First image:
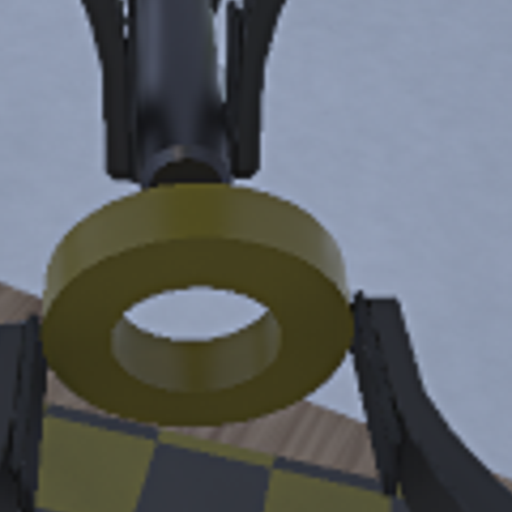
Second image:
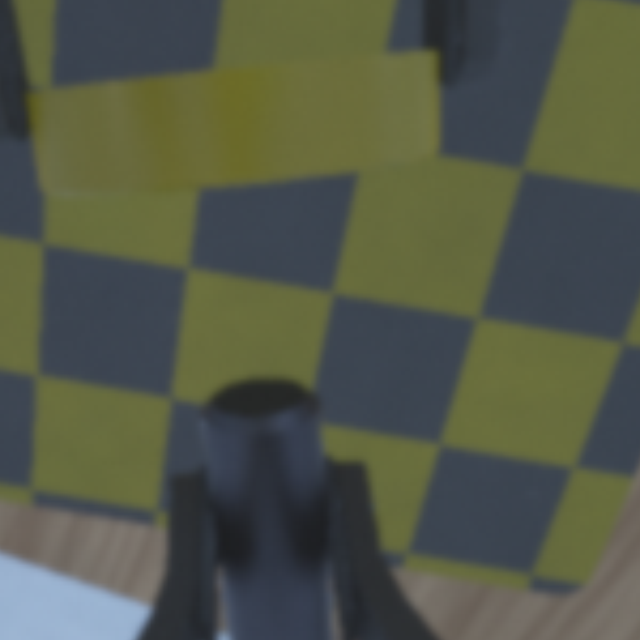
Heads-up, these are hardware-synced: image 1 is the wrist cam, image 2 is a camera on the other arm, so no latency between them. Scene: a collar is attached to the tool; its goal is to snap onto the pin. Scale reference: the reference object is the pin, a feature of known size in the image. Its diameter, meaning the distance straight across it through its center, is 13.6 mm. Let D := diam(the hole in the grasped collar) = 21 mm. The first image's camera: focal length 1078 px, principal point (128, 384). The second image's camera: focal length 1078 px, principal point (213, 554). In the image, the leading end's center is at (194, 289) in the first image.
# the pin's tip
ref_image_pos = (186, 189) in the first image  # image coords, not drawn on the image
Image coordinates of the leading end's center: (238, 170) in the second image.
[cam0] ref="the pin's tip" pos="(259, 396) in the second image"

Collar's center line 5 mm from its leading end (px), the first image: (195, 320)
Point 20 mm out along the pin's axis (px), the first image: (191, 279)
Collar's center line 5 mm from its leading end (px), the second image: (233, 114)
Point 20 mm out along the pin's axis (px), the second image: (243, 214)
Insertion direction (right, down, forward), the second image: [0.10, 0.84, 0.53]
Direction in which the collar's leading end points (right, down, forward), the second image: [0.09, 0.92, 0.39]
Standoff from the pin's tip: 25 mm
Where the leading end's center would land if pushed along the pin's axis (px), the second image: (259, 405)
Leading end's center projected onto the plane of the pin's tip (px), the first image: (186, 176)
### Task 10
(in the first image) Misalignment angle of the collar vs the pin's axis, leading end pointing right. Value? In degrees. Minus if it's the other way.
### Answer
1
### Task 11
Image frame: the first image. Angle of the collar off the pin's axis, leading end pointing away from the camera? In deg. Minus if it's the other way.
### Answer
-9
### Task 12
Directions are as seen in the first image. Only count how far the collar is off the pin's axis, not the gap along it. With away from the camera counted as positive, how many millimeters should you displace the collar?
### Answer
2 mm
